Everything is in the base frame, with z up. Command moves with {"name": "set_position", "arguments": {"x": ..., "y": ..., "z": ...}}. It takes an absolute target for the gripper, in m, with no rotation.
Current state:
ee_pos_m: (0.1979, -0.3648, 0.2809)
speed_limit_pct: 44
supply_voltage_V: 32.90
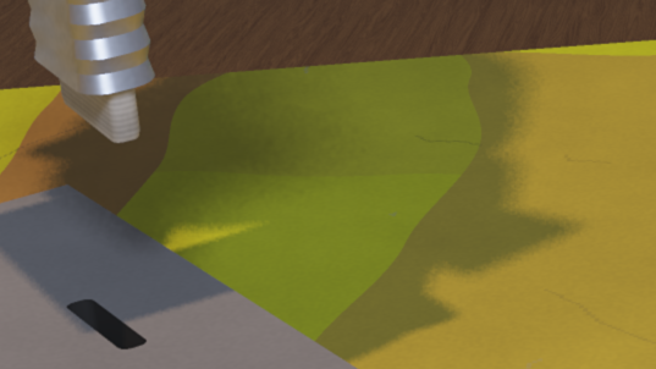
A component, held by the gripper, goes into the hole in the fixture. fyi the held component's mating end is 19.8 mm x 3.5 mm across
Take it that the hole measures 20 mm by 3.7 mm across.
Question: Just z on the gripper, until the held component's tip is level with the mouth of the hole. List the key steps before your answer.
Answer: Now at (0.1979, -0.3648, 0.2809)
Move by (0.0000, 0.0000, -0.0256)
x: 0.1979 + 0.0000 = 0.1979
y: -0.3648 + 0.0000 = -0.3648
z: 0.2809 - 0.0256 = 0.2553
Answer: {"name": "set_position", "arguments": {"x": 0.1979, "y": -0.3648, "z": 0.2553}}
